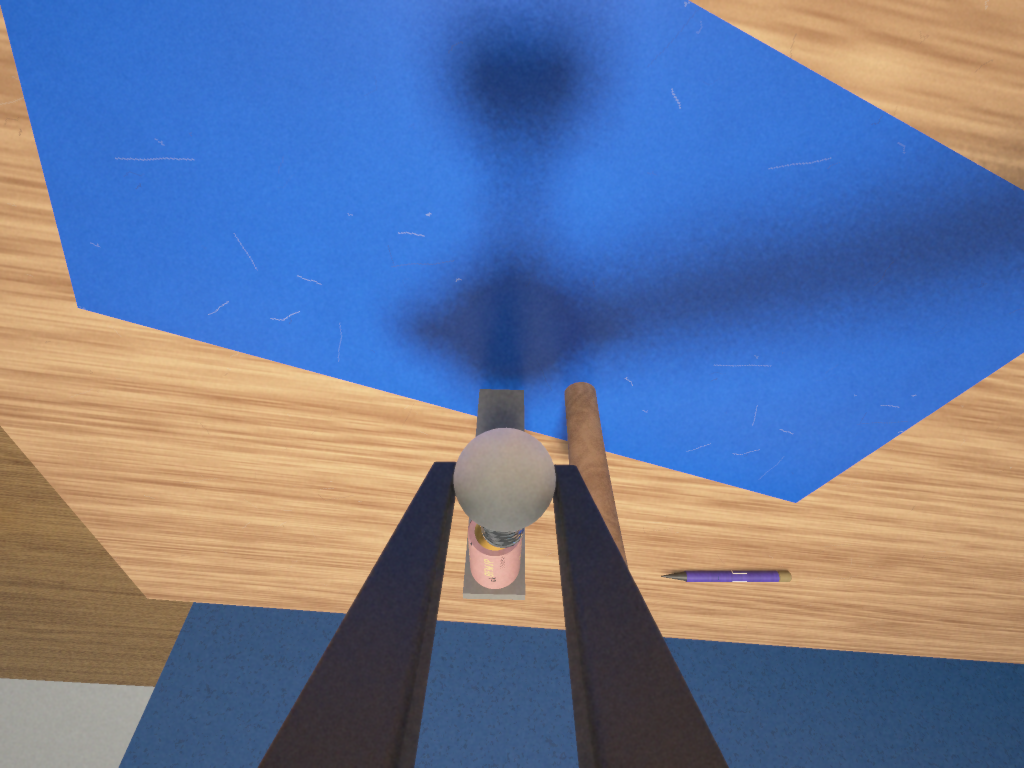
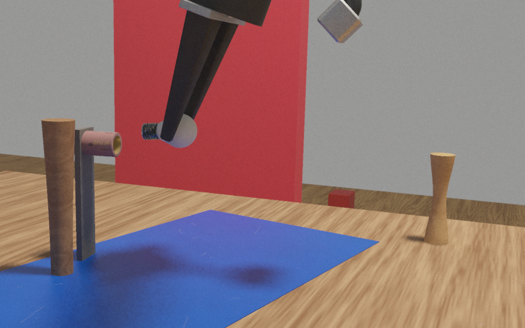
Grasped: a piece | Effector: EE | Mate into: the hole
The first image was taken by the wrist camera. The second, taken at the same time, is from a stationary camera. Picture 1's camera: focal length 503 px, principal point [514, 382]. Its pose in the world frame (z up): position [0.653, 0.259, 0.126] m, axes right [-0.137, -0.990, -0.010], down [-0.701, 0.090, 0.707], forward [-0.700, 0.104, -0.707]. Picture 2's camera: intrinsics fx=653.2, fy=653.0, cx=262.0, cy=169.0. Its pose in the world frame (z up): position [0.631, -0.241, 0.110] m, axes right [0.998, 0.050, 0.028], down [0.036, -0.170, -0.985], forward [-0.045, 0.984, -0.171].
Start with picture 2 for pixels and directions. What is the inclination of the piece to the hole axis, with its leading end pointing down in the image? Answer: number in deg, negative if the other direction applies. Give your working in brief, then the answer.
Leading end at [144, 131]
30 mm back along its center line: [179, 130]
If it were straight, that would be at [179, 133]
The difference has a component of 2.7 px up in the image
At about 1.24 px/mm, that's 2.7 / 1.24 = 2.2 mm
Its back end leans asin(2.2 / 30) = 4° that way, so its leading end points down in the image
Answer: +4

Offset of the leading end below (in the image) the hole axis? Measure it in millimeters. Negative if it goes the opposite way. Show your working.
Leading end at [144, 131], hole at [117, 144]
Gap along the axis ≈ 25.4 mm
Pushed straight in, it lands at [115, 129]
Its miss has a component of 14.7 px up in the image
Scale that way ≈ 1.21 px/mm
Offset = 14.7 / 1.21 = 12.1 mm
Answer: -12.1

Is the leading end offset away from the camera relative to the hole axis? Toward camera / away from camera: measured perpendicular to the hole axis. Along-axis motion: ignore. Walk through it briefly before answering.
Picture 2: leading end at [144, 131], hole at [117, 144]
Picture 1: leading end at [502, 527], hole at [495, 530]
Let g be the gap along the axis, d the offset away from picture 2's camera, and s the offset downward in picture 2
s ≈ -12.1 mm
In picture 2 it looks 21.2 mm out along the axis: 0.91 g + 0.42 d = 21.2
In picture 1 it looks 2.3 mm across the axis (right is positive): -0.99 d + 0.17 s = 2.3
Solving: g = 25.3 mm, d = -4.4 mm
Answer: no

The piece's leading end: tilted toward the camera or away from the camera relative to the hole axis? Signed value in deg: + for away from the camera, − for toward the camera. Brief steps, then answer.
If it were straight, the piece would be seen about 68° from end-on
It's seen about 67° from end-on
Its back end leans 68 - 67 = 1° toward the camera, so its leading end points away from the camera
Answer: +1
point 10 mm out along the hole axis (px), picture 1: [495, 517]
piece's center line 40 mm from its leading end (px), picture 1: [505, 460]
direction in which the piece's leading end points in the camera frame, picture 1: [-0.04, 0.65, 0.76]
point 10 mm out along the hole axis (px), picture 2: [128, 145]
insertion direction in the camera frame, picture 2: [-0.98, -0.06, 0.21]
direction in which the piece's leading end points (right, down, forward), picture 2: [-0.97, 0.01, 0.23]
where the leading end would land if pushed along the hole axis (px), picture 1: [501, 563]

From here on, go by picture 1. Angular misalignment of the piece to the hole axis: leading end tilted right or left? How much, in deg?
0 deg

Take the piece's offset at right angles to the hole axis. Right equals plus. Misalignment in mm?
2.4 mm

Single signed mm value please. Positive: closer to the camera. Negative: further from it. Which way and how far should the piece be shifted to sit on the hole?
-12.7

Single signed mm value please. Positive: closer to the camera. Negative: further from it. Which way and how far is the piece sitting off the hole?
12.7
